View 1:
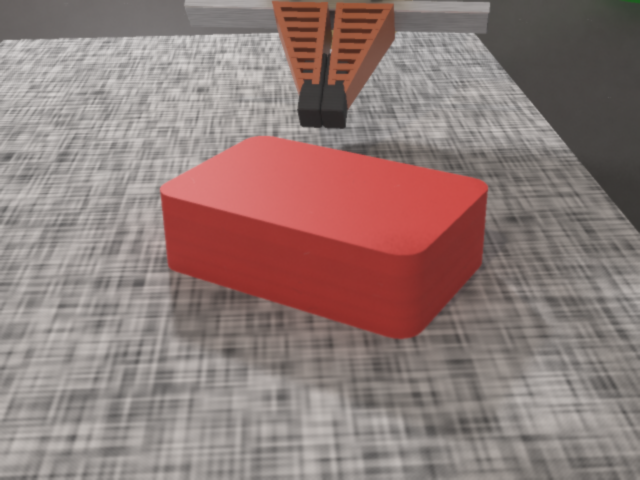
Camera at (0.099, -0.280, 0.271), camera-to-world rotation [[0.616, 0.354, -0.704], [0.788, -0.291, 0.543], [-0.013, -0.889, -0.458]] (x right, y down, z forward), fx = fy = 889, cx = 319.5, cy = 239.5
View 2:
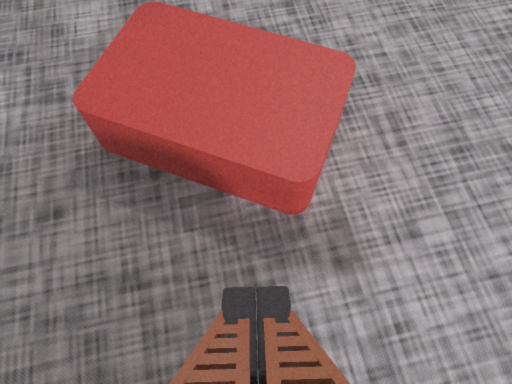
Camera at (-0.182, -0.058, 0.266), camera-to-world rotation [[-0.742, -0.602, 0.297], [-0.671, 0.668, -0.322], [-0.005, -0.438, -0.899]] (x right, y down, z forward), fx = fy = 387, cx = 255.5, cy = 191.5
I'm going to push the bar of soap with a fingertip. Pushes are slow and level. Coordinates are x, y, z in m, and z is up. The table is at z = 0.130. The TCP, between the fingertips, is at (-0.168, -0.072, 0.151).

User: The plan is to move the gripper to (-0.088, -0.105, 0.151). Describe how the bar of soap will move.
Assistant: It slides, and turns clockwise by about 20° (seen from above).

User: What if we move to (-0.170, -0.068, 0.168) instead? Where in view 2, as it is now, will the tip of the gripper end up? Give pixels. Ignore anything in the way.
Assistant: (250, 308)

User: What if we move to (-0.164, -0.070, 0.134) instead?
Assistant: (243, 308)

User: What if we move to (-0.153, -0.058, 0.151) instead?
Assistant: (183, 306)

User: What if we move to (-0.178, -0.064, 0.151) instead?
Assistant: (261, 350)
